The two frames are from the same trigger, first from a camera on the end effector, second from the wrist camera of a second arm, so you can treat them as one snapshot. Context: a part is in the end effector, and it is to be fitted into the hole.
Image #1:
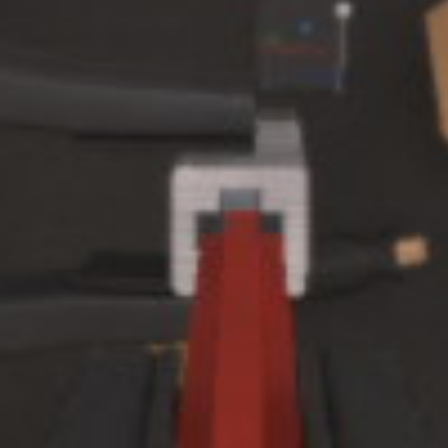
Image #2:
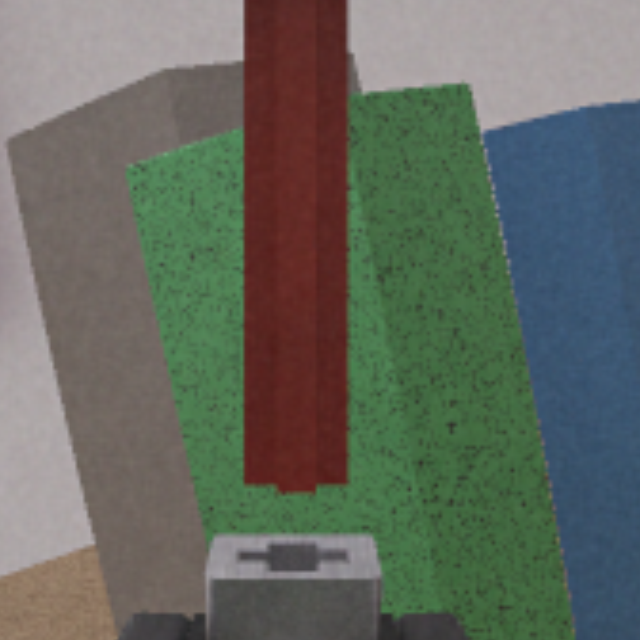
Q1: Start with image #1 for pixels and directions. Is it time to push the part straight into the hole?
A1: Yes. It's lined up and straight, so push it straight in.
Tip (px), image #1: x=241, y=249
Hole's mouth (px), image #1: x=239, y=232
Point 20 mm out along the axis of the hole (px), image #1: x=239, y=271
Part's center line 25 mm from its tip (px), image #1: x=240, y=304
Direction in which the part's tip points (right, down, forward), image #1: [0.02, -0.11, 0.99]
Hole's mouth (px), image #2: x=293, y=555
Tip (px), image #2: x=296, y=482
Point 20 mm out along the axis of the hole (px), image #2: x=293, y=381
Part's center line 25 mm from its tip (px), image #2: x=296, y=260
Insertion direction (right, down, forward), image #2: [0.00, 0.99, 0.13]
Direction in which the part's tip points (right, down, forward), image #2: [0.00, 0.99, 0.13]
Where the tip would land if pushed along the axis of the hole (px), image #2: x=296, y=554
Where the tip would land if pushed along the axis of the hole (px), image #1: x=241, y=234
